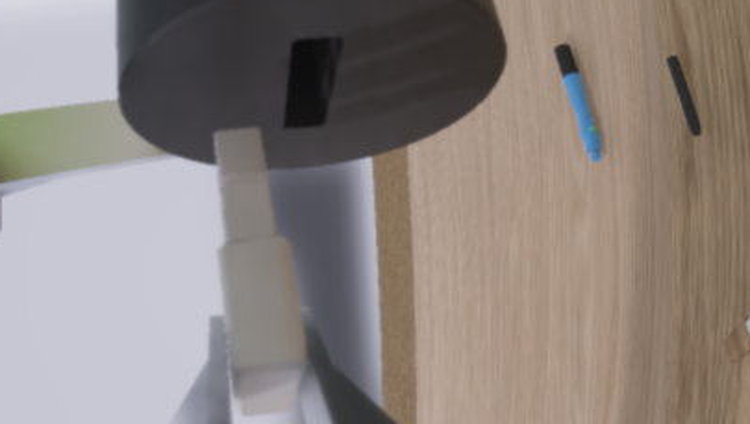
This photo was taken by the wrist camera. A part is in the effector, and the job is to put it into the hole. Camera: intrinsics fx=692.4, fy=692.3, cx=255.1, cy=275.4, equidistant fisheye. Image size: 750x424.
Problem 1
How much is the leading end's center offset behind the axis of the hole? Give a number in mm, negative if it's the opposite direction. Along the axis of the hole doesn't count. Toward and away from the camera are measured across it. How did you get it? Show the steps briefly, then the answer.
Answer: Leading end at x=238, y=172, hole at x=310, y=87
Gap along the axis ≈ 9.7 mm
Pushed straight in, it lands at x=232, y=119
Its miss has a component of 21.6 px away from the viewer
Scale that way ≈ 2.84 px/mm
Offset = 21.6 / 2.84 = 7.6 mm
=> 7.6

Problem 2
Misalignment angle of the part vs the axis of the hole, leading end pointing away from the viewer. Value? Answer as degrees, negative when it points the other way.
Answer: 8

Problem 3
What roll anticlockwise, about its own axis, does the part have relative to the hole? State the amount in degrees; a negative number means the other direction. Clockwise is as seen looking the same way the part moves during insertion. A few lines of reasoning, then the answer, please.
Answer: Across its leading end, its midline runs from x=217, y=174 to x=258, y=170
Matched to the hole, that would run from x=217, y=175 to x=258, y=170
So it's rolled about 1° clockwise
=> -1

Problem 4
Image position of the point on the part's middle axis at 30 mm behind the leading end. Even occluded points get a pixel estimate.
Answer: x=261, y=353

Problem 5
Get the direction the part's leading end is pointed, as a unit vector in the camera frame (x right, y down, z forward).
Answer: [-0.12, -0.93, 0.36]

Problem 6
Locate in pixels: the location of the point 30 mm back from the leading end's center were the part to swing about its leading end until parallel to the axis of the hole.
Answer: x=257, y=358
